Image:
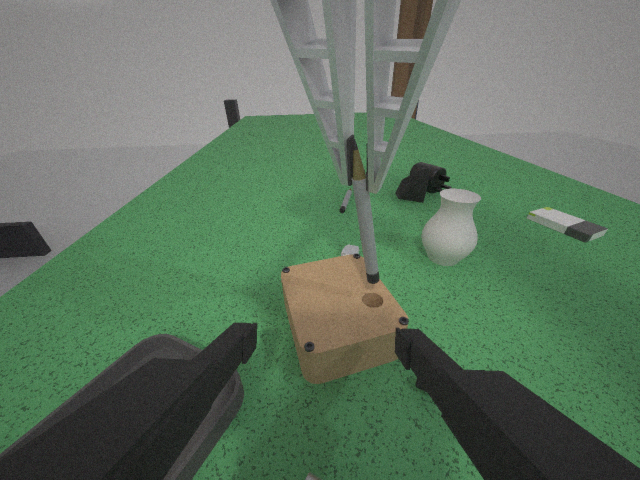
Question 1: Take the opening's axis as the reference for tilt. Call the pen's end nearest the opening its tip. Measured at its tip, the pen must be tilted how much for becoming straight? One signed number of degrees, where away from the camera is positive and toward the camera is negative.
-5°
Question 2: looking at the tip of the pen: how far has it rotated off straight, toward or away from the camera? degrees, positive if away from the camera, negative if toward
+5°
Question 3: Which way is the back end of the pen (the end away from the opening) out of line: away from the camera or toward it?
Toward it
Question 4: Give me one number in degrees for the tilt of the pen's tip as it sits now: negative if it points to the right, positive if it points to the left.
-10°
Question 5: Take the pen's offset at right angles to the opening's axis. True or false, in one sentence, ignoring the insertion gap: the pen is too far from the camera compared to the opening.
False, it is not too far from the camera.
